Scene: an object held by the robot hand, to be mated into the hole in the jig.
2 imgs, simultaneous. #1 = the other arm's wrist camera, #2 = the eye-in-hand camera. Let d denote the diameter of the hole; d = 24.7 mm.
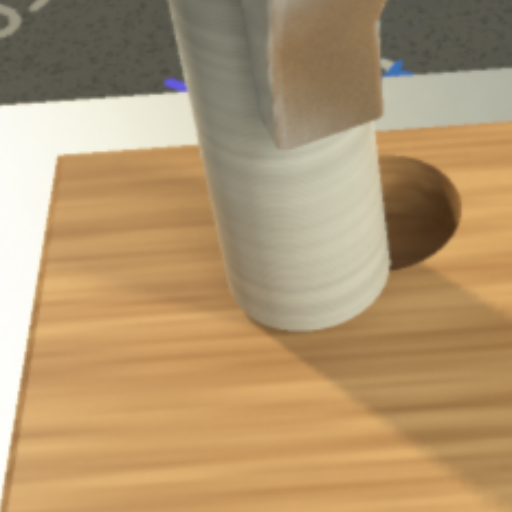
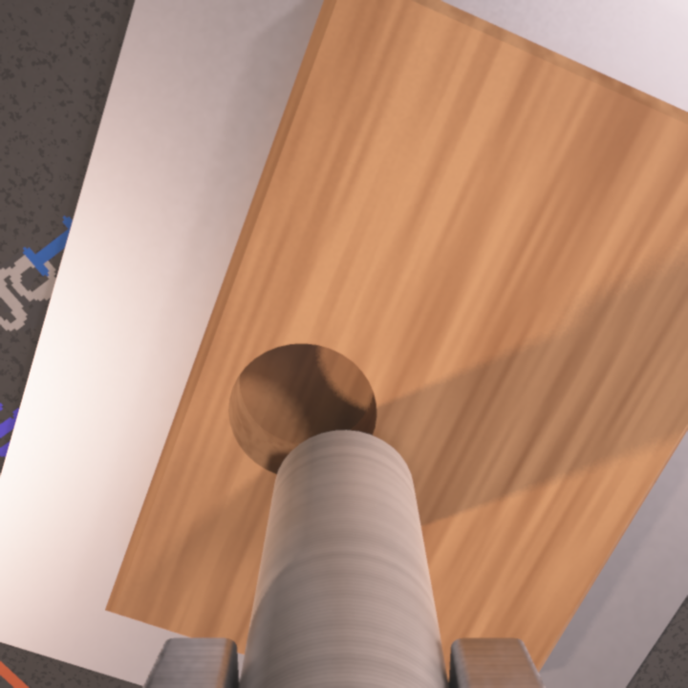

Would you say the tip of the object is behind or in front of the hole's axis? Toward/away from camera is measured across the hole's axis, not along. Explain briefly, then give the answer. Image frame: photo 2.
Photo 2: tip at (344, 493), hole at (302, 413)
Photo 1: tip at (308, 268), hole at (380, 211)
Let g be the gap along the axis, d the offset away from photo 2's camera, and s the offset to the right in photo 2
s ≈ 7.7 mm
In photo 2 it looks 12.6 mm out along the axis: 0.42 g + 0.91 d - 0.07 s = 12.6
In photo 1 it looks -7.0 mm out along the axis: 0.7 g - 0.19 d - 0.69 s = -7.0
Solving: g = 1.3 mm, d = 13.8 mm
So: Behind
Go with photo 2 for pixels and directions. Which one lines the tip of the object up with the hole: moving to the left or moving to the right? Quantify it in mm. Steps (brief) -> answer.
Tip at (344, 493), hole at (302, 413)
Gap along the axis ≈ 1.3 mm
Pushed straight in, it lands at (344, 489)
Its miss has a component of 45.4 px to the right
Scale that way ≈ 5.9 px/mm
Offset = 45.4 / 5.9 = 7.7 mm
So: Left, 7.7 mm
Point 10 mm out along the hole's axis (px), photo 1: (375, 164)
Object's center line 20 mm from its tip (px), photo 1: (292, 171)
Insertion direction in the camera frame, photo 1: [0.07, 0.73, 0.68]
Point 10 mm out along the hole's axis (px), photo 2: (299, 440)
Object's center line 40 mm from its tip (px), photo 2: (344, 668)
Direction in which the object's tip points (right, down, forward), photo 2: [0.00, -0.33, 0.95]
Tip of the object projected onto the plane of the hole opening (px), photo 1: (309, 274)
